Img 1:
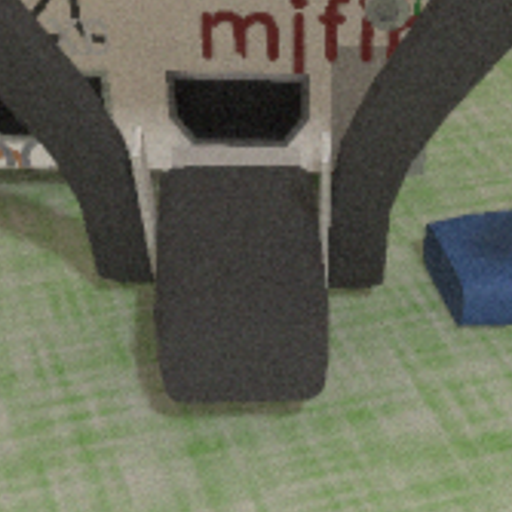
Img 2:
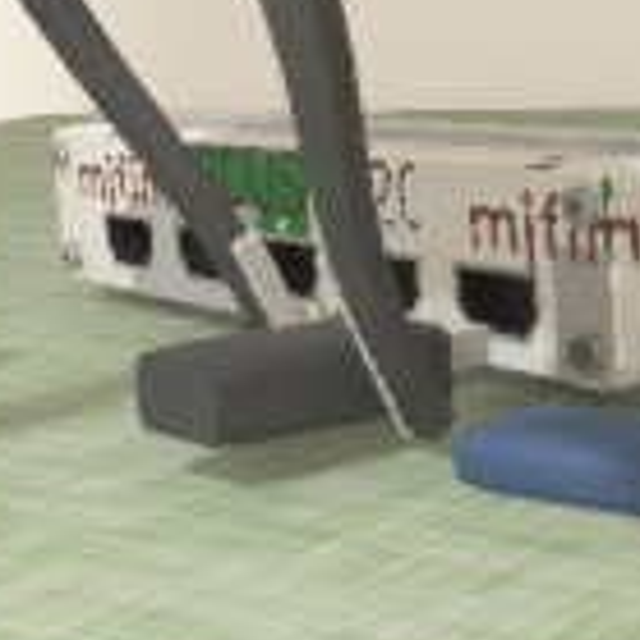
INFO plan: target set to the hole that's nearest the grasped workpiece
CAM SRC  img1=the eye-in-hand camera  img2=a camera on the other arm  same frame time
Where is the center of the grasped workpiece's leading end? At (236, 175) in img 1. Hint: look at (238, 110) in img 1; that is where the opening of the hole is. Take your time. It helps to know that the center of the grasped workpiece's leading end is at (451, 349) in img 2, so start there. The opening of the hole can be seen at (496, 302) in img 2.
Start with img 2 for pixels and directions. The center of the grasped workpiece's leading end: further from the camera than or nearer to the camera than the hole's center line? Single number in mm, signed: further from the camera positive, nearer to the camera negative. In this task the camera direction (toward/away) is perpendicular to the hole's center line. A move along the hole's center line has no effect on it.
2
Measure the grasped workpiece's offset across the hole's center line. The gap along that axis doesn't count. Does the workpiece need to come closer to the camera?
Yes.
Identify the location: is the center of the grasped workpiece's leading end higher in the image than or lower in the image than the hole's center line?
lower
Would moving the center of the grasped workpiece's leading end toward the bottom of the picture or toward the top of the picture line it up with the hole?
up
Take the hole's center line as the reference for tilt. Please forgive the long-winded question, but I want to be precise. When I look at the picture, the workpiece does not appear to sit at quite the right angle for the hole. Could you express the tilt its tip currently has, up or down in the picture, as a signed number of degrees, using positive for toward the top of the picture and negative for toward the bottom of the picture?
-1.9°
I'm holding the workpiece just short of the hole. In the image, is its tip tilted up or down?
Down
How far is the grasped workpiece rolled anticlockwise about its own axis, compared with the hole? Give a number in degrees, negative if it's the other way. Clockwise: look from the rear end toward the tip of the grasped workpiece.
0.0
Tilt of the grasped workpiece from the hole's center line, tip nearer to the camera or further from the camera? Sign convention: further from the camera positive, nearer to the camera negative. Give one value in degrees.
3.7
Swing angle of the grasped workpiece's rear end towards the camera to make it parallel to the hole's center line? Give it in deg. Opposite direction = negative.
-3.7
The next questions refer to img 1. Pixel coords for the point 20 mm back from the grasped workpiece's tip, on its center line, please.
(239, 246)
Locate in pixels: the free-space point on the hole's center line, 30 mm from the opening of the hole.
(231, 220)
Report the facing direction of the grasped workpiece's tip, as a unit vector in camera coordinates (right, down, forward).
[-0.09, -0.67, 0.74]
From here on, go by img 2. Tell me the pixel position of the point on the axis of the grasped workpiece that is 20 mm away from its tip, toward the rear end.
(342, 369)
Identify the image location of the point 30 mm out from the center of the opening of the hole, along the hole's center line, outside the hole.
(327, 337)
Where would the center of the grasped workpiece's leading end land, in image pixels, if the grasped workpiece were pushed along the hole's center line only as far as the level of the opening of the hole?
(497, 339)
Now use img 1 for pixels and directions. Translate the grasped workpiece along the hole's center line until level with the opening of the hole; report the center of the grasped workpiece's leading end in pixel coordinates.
(238, 145)
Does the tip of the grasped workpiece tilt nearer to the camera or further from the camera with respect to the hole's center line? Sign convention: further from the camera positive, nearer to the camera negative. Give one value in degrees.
3.0
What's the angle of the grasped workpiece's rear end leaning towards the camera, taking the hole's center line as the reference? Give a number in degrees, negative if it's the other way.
3.0
